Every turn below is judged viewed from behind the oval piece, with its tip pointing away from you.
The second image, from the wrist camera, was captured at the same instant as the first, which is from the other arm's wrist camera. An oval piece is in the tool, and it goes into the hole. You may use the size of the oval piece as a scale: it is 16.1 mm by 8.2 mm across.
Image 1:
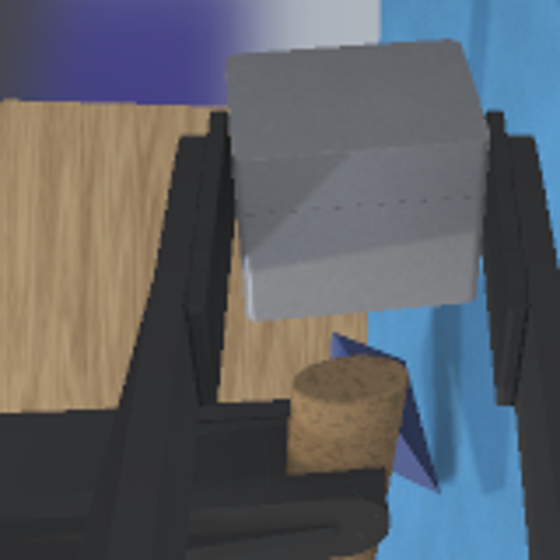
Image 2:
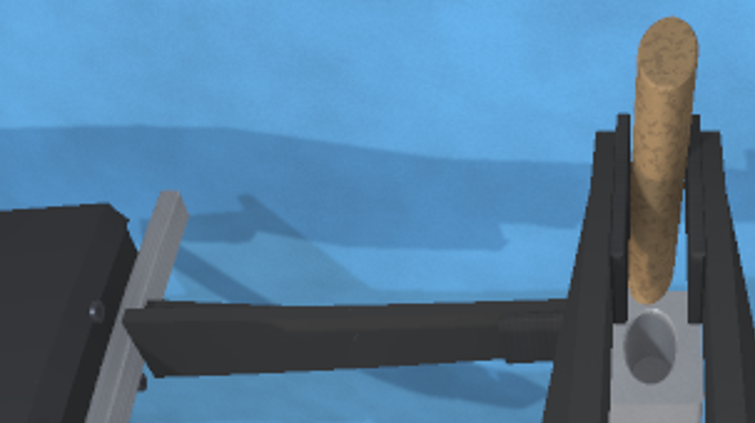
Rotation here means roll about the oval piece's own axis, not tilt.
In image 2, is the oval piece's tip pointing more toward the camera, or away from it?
Away

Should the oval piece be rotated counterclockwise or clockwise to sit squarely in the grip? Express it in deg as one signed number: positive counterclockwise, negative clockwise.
7
